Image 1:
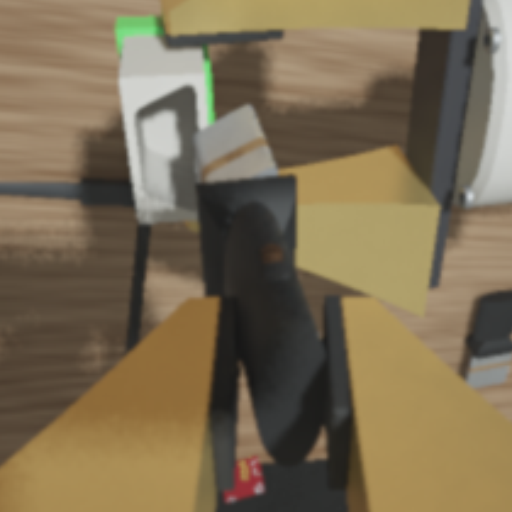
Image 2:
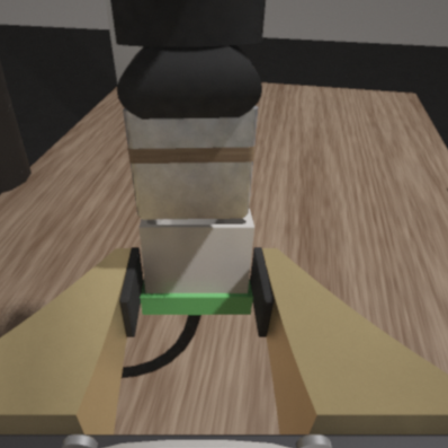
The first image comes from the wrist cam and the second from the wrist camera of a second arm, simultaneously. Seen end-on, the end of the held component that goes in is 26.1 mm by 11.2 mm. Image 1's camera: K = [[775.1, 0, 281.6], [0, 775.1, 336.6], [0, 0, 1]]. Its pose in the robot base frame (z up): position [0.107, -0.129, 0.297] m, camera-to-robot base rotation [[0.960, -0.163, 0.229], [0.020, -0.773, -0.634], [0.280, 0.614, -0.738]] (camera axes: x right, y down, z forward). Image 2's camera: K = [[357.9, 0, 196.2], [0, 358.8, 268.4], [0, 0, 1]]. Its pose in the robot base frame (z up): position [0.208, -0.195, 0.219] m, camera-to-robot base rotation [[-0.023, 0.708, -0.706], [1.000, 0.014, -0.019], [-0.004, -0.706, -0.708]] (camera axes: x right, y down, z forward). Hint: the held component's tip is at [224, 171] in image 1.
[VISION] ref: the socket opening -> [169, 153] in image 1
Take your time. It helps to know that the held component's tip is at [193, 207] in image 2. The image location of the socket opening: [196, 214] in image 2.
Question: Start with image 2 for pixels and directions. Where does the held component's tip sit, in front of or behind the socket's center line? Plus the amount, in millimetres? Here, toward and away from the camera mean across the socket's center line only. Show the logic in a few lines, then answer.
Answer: Image 2: tip at [193, 207], socket at [196, 214]
Image 1: tip at [224, 171], socket at [169, 153]
Let g be the gap along the axis, d the offset away from image 2's camera, and s the offset to the right in image 2
s ≈ -0.9 mm
In image 2 it looks 1.6 mm out along the axis: 0.89 g + 0.45 d = 1.6
In image 1 it looks 10.2 mm across the axis (right is positive): -1.0 d - 0.09 s = 10.2
Solving: g = 6.9 mm, d = -10.1 mm
So: in front, 10.1 mm
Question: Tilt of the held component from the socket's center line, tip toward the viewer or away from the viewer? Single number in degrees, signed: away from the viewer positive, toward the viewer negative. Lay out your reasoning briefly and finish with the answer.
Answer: If it were straight, the held component would be seen about 64° from end-on
It's seen about 60° from end-on
Its back end leans 64 - 60 = 4° toward the viewer, so its tip points away from the viewer
So: 4
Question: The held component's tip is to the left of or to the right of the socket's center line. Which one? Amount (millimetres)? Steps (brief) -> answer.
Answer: Tip at [193, 207], socket at [196, 214]
Gap along the axis ≈ 6.9 mm
Pushed straight in, it lands at [193, 232]
Its miss has a component of 3.4 px to the left
Scale that way ≈ 3.73 px/mm
Offset = 3.4 / 3.73 = 0.9 mm
So: left, 0.9 mm
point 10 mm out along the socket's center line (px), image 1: [170, 177]
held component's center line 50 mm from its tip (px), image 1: [274, 340]
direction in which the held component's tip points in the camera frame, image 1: [-0.20, -0.64, 0.75]
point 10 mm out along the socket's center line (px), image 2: [196, 179]
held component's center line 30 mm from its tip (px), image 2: [189, 70]
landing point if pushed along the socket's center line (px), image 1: [222, 154]
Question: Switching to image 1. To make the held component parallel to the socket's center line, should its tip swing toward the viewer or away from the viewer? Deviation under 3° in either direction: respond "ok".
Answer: ok
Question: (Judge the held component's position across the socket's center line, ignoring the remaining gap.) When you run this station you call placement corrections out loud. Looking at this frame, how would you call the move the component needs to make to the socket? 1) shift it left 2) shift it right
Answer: 1
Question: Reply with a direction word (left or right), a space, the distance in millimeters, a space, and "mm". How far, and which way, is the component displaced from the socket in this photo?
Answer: right 10.2 mm
